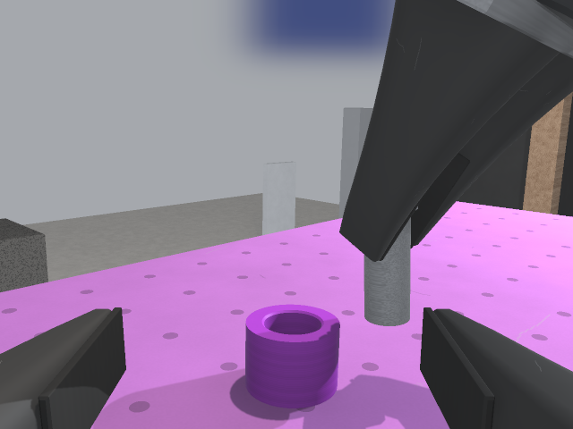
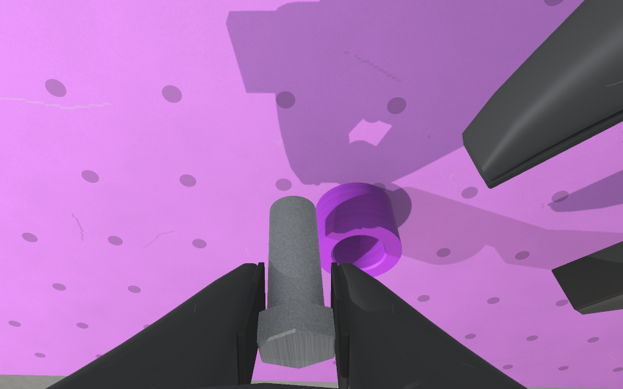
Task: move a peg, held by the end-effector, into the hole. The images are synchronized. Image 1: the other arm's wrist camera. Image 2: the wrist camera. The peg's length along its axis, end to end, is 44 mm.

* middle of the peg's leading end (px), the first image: (387, 316)
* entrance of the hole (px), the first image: (292, 321)
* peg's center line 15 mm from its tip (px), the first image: (387, 272)
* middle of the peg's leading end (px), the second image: (292, 212)
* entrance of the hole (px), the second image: (359, 254)
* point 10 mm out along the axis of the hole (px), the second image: (362, 278)
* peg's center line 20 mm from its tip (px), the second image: (294, 265)
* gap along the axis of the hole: 1 mm
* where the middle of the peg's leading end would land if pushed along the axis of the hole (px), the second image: (292, 210)
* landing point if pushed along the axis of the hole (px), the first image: (386, 318)

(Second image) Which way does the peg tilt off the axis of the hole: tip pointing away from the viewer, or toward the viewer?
toward

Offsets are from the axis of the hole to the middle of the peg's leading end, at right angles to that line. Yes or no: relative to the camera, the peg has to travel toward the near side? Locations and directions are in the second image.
No

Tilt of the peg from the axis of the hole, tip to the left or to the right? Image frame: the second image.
left

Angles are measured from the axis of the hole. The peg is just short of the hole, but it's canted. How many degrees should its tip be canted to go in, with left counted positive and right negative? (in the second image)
-3°

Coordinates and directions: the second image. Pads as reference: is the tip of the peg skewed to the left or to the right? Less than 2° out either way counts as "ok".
left

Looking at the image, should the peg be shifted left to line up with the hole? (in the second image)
No

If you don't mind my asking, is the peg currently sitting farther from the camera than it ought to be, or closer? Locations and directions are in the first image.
farther

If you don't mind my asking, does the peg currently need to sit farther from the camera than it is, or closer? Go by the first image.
closer

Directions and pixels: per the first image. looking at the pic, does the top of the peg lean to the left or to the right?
left
